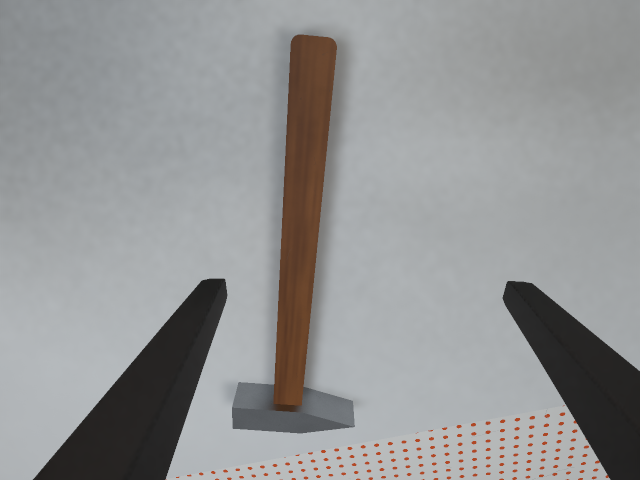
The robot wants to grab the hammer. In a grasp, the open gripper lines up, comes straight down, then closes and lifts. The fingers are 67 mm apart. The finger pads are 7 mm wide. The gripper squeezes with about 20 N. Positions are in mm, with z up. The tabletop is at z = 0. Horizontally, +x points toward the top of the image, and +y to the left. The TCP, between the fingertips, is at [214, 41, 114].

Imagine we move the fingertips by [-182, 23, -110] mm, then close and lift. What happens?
A finger hits the hammer on the way in.

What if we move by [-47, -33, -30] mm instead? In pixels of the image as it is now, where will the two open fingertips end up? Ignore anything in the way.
[348, 347] and [532, 349]

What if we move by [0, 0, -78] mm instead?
[268, 181] and [428, 182]

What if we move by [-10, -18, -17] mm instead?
[304, 283] and [534, 285]

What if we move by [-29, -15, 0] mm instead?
[291, 373] and [535, 376]

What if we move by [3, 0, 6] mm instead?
[219, 293] and [517, 296]

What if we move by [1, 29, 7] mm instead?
[89, 300] and [389, 303]

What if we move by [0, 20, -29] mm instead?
[184, 234] and [402, 235]
